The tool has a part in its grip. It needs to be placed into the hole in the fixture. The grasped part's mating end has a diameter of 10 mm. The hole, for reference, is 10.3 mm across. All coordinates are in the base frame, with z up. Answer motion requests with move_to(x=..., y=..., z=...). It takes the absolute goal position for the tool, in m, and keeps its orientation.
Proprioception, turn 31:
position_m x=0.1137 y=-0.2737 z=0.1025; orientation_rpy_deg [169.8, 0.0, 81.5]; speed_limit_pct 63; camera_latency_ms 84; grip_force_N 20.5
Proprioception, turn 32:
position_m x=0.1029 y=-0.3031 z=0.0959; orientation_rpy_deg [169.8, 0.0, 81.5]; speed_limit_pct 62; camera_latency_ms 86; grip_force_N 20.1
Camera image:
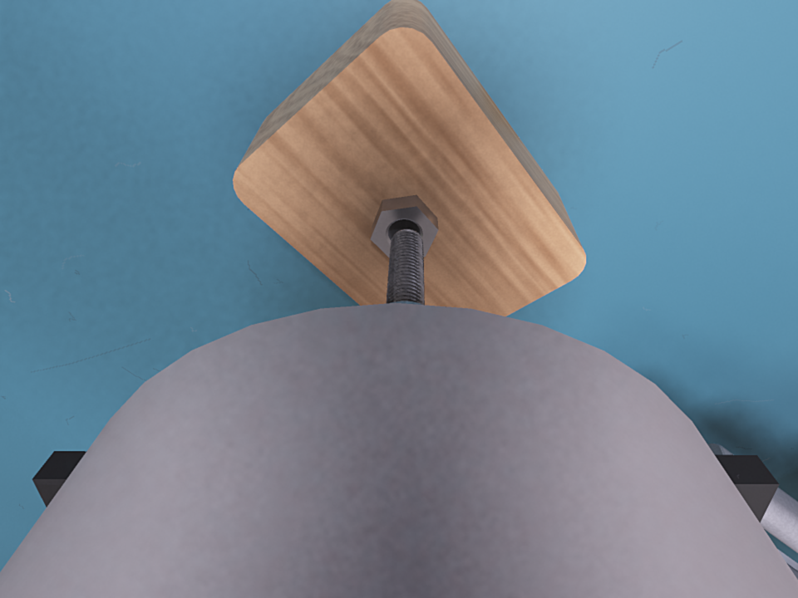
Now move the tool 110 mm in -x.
move_to(x=-0.0071, y=-0.3031, z=0.0959)

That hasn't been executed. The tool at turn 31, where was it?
x=0.1137 y=-0.2737 z=0.1025
